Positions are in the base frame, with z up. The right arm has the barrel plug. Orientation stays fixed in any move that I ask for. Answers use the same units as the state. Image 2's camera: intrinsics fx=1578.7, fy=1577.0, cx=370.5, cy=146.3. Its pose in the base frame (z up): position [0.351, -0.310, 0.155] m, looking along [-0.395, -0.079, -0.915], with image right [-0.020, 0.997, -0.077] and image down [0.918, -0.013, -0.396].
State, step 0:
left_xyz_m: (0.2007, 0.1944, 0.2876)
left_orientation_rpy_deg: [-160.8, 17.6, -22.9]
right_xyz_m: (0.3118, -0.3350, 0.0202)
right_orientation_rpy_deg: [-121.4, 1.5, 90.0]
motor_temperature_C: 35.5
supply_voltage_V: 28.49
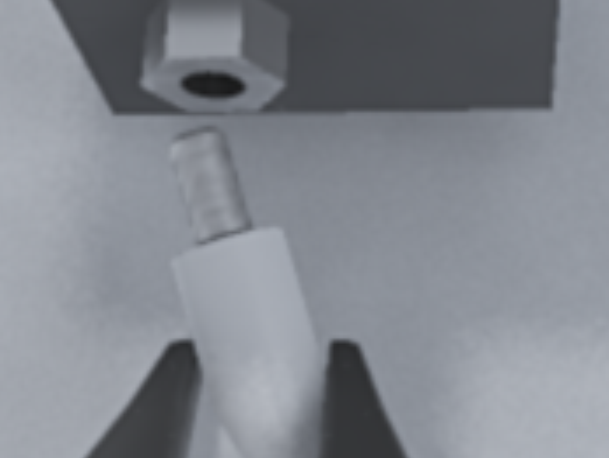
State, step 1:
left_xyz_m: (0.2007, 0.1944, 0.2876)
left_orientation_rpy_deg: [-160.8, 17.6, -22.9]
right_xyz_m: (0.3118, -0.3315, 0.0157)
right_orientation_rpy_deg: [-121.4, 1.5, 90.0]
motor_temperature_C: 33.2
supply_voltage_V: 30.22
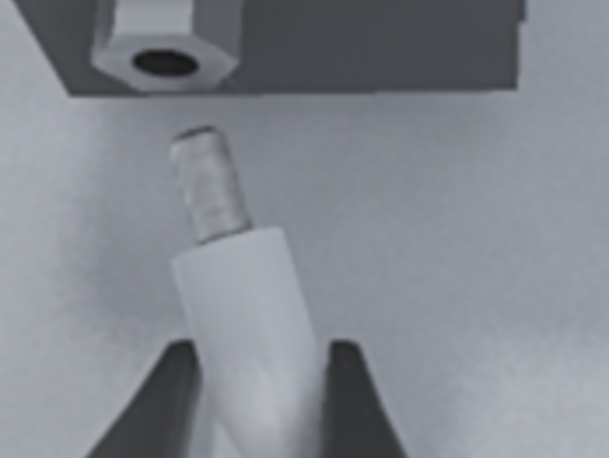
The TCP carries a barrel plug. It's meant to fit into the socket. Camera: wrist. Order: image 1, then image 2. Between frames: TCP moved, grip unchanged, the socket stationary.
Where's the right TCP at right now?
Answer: (0.3118, -0.3315, 0.0157)
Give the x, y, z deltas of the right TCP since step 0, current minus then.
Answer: (0.0000, 0.0035, -0.0045)
